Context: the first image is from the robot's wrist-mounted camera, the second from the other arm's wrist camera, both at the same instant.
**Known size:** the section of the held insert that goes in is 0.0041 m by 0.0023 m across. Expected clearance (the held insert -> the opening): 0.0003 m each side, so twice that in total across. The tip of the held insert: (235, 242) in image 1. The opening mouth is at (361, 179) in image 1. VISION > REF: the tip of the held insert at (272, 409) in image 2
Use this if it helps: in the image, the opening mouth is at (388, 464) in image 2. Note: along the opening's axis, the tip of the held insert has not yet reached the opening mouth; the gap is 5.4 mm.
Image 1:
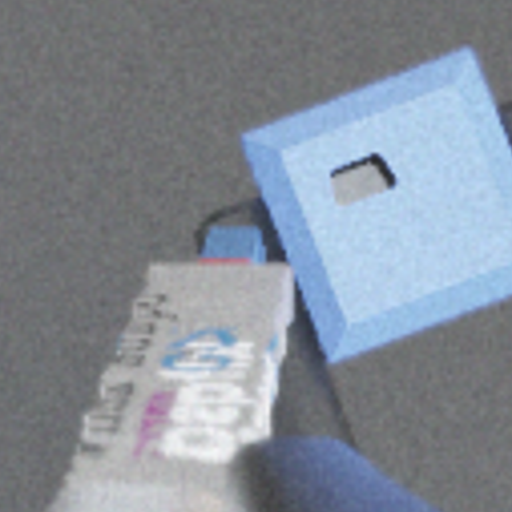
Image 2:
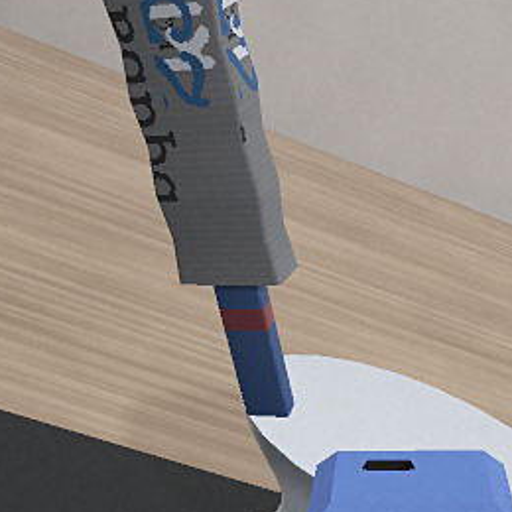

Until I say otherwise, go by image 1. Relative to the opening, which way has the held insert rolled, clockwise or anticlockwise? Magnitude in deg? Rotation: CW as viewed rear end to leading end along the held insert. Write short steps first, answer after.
Across its leading end, its midline runs from (205, 242) to (264, 242)
Matched to the opening, that would run from (207, 252) to (262, 232)
So it's rolled about 21° clockwise
So: Clockwise, 21°
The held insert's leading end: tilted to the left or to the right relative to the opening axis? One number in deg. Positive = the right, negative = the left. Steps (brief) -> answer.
Leading end at (235, 242)
30 mm back along its center line: (195, 373)
If it were straight, that would be at (226, 228)
The difference has a component of 32.3 px to the left
At about 17.49 px/mm, that's 32.3 / 17.49 = 1.8 mm
Its rear end leans asin(1.8 / 30) = 3° that way, so its leading end points to the right
So: 3
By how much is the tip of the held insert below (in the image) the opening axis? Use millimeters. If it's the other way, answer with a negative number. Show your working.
Leading end at (235, 242), opening at (361, 179)
Gap along the axis ≈ 5.4 mm
Pushed straight in, it lands at (236, 245)
Its miss has a component of 65.1 px toward the bottom of the picture
Scale that way ≈ 14.03 px/mm
Offset = 65.1 / 14.03 = 4.6 mm
So: 4.6
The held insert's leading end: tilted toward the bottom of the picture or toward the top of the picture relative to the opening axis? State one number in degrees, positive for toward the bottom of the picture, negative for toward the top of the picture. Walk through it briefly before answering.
Leading end at (235, 242)
30 mm back along its center line: (195, 373)
If it were straight, that would be at (226, 228)
The difference has a component of 145.1 px toward the bottom of the picture
At about 17.46 px/mm, that's 145.1 / 17.46 = 8.3 mm
Its rear end leans asin(8.3 / 30) = 16° that way, so its leading end points toward the top of the picture
So: -16
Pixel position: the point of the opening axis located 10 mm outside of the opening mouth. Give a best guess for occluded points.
(366, 171)
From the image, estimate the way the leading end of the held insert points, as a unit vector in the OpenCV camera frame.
[0.17, -0.22, 0.96]
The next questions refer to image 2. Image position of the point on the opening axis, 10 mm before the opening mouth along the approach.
(388, 355)
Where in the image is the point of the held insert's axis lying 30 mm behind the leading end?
(186, 63)
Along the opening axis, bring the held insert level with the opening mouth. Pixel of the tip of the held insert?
(274, 469)
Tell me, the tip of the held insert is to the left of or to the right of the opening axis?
Left
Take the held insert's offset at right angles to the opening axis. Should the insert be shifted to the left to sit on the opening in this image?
No
